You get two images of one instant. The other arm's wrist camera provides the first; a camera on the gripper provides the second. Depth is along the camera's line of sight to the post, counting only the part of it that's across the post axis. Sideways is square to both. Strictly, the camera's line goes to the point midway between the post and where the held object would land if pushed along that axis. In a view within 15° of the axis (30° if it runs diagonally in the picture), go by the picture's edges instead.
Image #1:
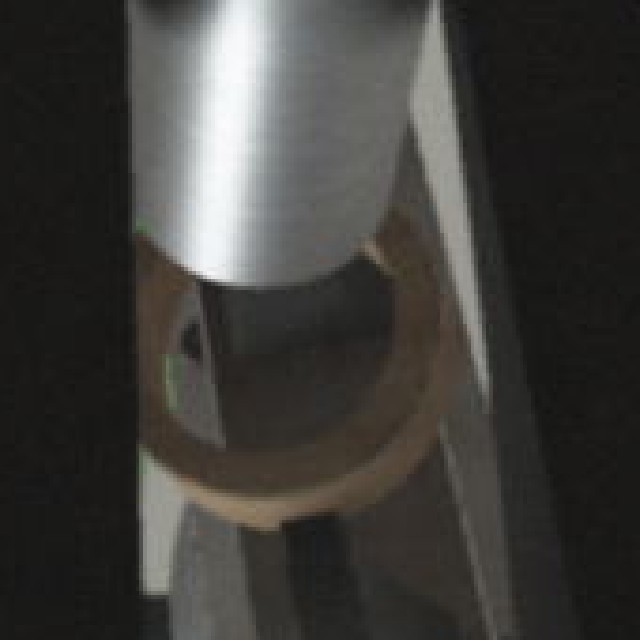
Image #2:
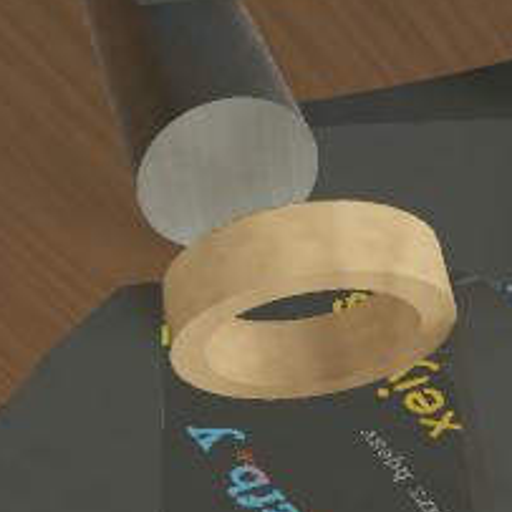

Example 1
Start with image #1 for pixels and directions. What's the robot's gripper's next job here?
Tilt the held collar's back end 18.1 deg left and 10.7 deg toward the camera, pivoting on its leading end. Move the held collar 2.2 mm left and 2.7 mm away from the camera. Then slide it straight on.

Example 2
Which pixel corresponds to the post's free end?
(253, 164)

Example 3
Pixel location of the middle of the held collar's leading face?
(263, 316)

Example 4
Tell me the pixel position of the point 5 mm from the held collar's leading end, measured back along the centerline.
(280, 342)

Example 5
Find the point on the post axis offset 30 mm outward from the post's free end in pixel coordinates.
(225, 382)

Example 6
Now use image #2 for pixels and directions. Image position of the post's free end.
(228, 177)

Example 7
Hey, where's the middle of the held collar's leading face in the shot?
(299, 273)

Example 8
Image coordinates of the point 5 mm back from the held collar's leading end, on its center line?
(308, 321)

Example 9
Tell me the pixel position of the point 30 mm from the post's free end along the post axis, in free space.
(314, 390)

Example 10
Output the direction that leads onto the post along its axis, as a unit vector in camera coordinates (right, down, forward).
[-0.17, -0.60, 0.78]

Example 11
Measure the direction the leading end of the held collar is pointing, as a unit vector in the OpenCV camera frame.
[-0.09, -0.85, 0.52]

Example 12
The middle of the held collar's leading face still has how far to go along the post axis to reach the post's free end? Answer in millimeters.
14.5 mm

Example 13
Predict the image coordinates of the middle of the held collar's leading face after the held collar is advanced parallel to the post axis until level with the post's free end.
(259, 182)

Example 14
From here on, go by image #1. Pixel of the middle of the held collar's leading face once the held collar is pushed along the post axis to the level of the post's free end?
(280, 203)
